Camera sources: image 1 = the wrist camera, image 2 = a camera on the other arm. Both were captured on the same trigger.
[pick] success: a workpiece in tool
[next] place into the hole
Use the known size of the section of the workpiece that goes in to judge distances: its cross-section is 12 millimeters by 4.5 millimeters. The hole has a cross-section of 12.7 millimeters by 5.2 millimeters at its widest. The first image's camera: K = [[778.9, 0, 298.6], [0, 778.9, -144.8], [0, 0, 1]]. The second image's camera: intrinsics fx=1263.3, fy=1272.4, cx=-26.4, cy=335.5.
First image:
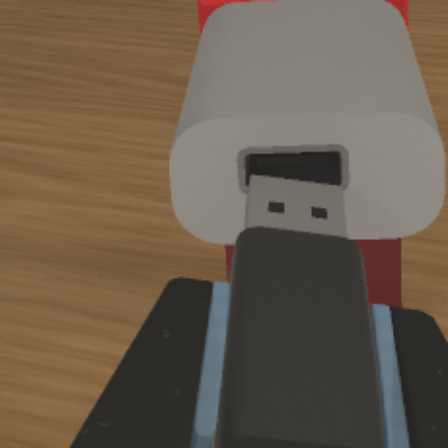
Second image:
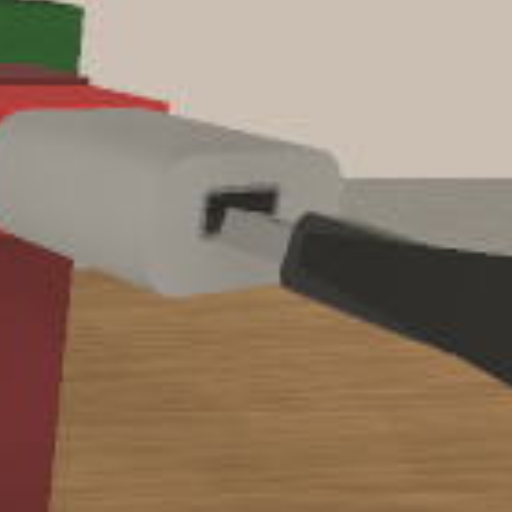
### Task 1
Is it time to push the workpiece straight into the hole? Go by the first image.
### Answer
No. Swing the workpiece's back end 2° to the near side, pivoting on its leading end. Twist it 11° counterclockwise, as seen from its back end. Move the workpiece 1.8 mm to the near side. Then guide it straight in.
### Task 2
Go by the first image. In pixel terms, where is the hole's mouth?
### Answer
[293, 170]
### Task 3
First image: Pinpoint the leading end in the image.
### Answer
[294, 193]
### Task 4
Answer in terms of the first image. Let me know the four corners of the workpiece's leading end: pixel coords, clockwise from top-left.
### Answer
[250, 173], [342, 185], [336, 214], [245, 202]
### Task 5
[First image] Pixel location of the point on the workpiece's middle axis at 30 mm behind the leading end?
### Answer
[297, 415]
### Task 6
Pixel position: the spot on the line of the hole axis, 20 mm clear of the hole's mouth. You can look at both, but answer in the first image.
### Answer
[292, 285]
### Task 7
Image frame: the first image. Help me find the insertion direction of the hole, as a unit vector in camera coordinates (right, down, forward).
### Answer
[0.00, -0.22, 0.97]
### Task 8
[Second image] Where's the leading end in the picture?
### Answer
[251, 228]
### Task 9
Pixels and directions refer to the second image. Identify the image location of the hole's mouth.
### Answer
[240, 211]
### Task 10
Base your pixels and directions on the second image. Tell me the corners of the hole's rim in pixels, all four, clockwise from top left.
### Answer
[208, 194], [276, 189], [271, 227], [203, 233]
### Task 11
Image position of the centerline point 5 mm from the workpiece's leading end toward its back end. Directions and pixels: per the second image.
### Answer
[279, 239]
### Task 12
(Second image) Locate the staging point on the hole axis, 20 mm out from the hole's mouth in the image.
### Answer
[358, 247]
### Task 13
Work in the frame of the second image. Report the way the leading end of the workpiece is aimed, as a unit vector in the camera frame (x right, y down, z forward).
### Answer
[-0.56, -0.33, 0.76]
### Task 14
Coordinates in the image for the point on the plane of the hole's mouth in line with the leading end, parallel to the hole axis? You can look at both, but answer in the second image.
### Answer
[239, 224]
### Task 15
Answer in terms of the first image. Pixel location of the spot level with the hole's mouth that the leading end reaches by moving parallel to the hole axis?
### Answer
[294, 182]
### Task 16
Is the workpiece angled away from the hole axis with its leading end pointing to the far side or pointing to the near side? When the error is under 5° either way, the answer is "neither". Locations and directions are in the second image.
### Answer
neither
